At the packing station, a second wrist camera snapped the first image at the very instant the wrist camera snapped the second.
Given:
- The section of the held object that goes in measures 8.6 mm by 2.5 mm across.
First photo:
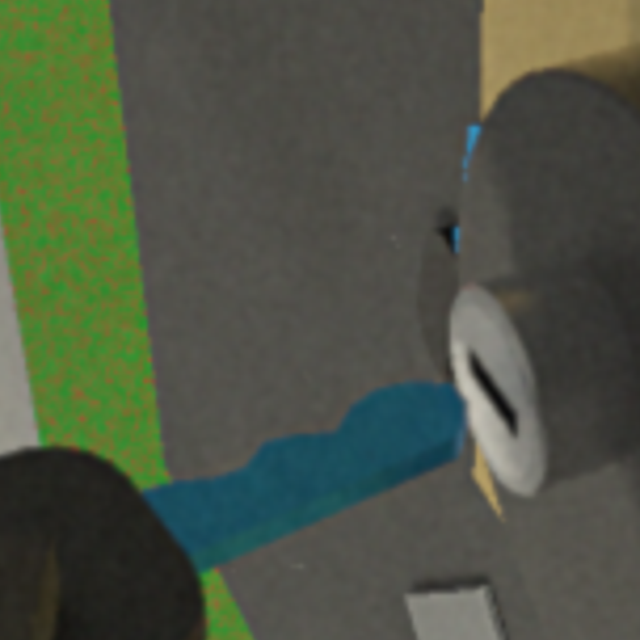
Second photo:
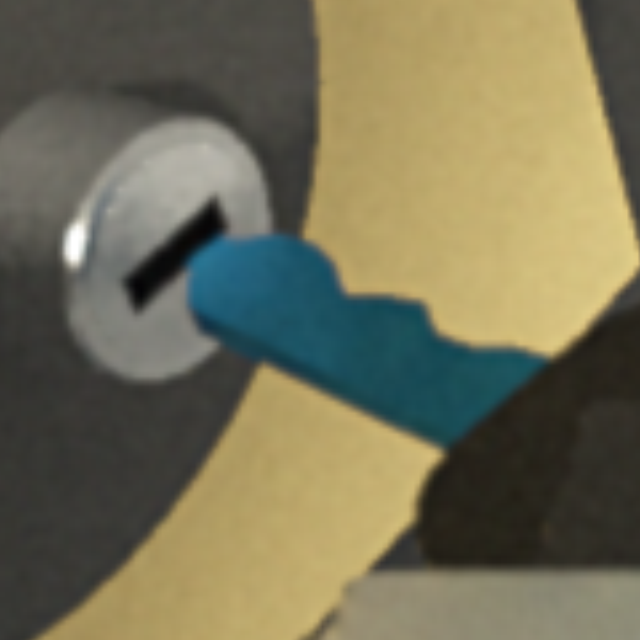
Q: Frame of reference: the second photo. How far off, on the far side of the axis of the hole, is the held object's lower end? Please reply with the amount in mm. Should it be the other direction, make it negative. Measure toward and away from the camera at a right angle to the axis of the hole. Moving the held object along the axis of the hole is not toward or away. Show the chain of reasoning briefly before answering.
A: The second photo: tip at (211, 264), hole at (175, 253)
The first photo: tip at (460, 403), hole at (492, 392)
Let g be the gap along the axis, d the offset away from the second photo's camera, and s the offset downward in the second photo
s ≈ -0.1 mm
In the second photo it looks 2.2 mm out along the axis: 0.77 g + 0.64 d = 2.2
In the first photo it looks 0.1 mm across the axis (down is positive): -0.99 d + 0.12 s = 0.1
Solving: g = 3.0 mm, d = -0.1 mm
Answer: -0.1
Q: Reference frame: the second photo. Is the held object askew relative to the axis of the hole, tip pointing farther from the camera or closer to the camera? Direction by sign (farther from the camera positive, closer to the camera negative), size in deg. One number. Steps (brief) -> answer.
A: If it were straight, the held object would be seen about 51° from end-on
It's seen about 46° from end-on
Its rear end leans 51 - 46 = 5° closer to the camera, so its tip points farther from the camera
Answer: +5
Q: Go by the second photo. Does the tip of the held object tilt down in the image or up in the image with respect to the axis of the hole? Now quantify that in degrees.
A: 6 degrees up
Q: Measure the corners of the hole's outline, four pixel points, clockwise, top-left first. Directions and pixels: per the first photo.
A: (469, 342), (518, 412), (517, 442), (468, 372)
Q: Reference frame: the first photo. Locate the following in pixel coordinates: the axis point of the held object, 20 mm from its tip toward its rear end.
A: (242, 498)
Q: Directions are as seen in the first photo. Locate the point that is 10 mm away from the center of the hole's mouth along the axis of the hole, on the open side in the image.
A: (379, 426)
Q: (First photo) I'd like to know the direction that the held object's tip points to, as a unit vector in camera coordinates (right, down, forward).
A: [0.85, -0.39, 0.34]
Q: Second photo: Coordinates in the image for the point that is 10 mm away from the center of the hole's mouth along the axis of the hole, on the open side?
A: (301, 294)
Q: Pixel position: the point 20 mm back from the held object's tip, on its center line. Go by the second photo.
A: (436, 371)
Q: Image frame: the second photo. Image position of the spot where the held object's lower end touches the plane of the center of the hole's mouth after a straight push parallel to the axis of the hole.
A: (175, 252)
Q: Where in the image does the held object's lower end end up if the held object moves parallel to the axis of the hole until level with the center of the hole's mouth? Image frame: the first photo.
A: (492, 393)
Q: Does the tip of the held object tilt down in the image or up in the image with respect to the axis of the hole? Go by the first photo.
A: Up
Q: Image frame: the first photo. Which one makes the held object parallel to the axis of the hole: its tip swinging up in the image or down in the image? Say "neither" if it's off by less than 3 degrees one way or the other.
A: Down
